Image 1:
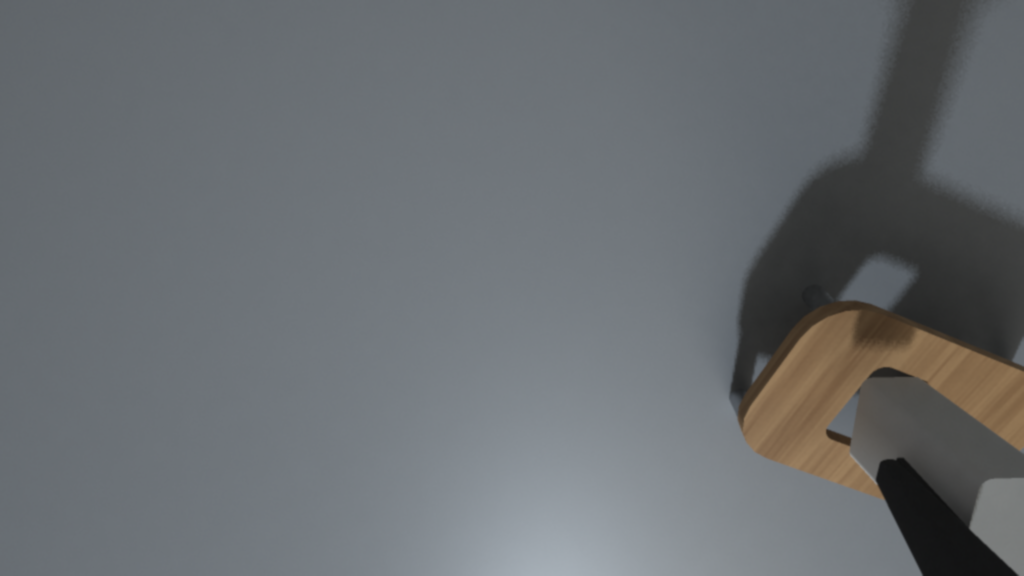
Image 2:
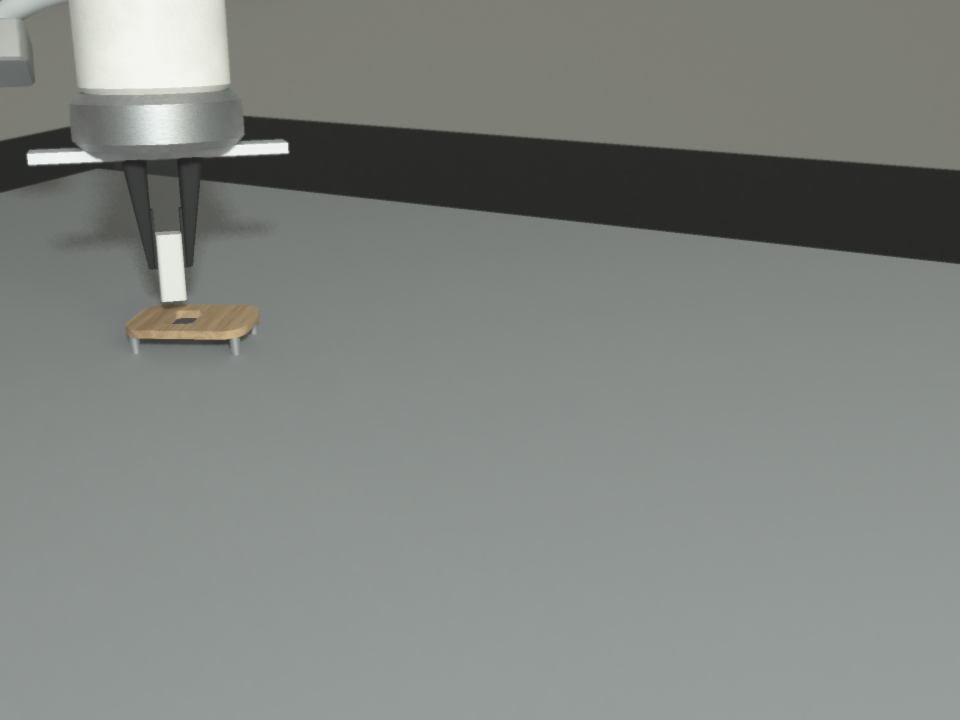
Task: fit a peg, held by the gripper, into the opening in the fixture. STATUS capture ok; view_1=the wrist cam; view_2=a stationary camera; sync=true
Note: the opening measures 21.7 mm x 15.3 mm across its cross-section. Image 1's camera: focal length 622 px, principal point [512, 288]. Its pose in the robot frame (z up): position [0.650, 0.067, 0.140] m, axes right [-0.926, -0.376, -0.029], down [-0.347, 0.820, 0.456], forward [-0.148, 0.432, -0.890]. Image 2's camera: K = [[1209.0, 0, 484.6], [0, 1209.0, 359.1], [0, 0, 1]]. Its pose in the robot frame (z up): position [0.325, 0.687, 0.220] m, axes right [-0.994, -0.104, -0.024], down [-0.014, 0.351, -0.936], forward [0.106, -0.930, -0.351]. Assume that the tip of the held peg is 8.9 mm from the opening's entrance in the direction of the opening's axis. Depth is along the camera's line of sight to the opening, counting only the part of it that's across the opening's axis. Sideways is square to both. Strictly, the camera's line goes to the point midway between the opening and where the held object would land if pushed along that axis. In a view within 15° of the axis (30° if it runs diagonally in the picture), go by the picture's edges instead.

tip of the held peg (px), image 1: [885, 418]
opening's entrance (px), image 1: [877, 411]
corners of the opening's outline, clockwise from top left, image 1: [879, 362], [938, 385], [875, 455], [820, 435]
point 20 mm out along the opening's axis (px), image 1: [928, 476]
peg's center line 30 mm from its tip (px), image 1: [991, 514]
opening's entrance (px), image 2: [184, 317]
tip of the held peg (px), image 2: [173, 298]
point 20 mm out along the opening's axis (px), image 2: [179, 279]
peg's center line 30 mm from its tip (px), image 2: [168, 240]
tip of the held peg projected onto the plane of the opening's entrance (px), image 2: [175, 315]
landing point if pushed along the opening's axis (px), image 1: [864, 392]

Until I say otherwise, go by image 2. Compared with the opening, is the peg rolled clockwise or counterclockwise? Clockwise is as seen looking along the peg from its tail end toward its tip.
counterclockwise

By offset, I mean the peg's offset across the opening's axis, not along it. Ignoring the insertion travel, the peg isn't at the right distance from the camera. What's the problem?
It's too far from the camera.

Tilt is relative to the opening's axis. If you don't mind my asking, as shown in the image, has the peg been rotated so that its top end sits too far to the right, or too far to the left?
Its top end sits 2° too far to the right.

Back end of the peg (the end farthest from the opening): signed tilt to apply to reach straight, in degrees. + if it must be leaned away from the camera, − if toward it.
-9°

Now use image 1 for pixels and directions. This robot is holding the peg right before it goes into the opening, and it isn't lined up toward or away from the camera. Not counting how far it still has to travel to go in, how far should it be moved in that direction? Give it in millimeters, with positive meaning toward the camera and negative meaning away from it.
-6.5 mm

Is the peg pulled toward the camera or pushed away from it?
pulled
